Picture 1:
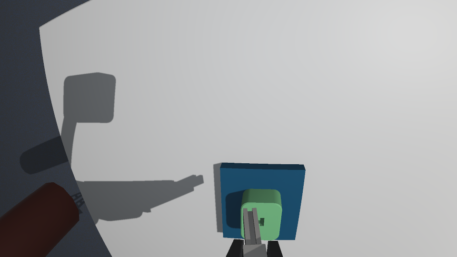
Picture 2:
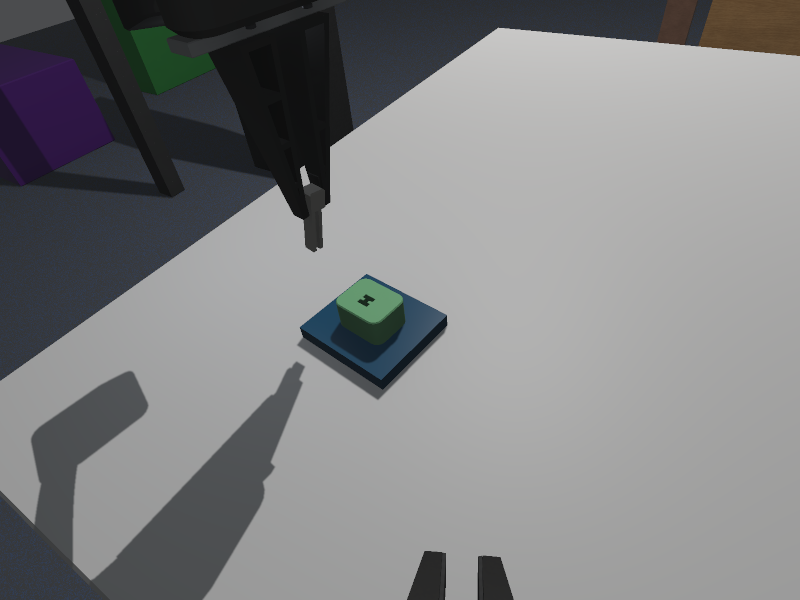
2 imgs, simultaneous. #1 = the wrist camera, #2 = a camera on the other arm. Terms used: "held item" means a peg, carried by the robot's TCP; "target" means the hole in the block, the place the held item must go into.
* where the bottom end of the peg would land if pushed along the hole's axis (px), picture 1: (252, 185)
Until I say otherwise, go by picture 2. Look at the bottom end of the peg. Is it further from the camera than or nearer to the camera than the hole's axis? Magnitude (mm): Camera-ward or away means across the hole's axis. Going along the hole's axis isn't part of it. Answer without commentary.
further, 25 mm
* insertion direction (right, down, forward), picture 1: [0.13, -0.30, 0.95]
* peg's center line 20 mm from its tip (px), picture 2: (312, 221)
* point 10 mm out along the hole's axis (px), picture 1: (258, 230)
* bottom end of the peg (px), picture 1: (249, 212)
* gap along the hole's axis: 34 mm
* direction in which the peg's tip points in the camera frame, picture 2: [-0.08, 0.74, 0.67]
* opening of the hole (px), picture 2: (366, 300)
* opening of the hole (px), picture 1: (258, 222)
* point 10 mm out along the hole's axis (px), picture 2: (364, 289)
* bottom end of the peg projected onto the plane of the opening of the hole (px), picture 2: (324, 285)
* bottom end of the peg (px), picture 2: (314, 247)
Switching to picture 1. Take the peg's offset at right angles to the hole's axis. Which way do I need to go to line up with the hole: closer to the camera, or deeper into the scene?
Deeper into the scene.
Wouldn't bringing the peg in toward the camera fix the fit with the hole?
No
